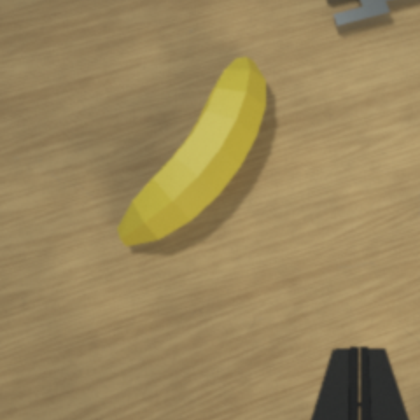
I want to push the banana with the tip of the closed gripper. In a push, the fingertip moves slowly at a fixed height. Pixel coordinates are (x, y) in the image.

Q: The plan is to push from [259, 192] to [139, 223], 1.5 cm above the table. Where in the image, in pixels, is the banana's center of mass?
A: [207, 149]

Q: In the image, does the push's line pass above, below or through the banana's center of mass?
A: Below it

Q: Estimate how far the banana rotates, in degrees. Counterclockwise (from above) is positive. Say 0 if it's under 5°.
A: -11
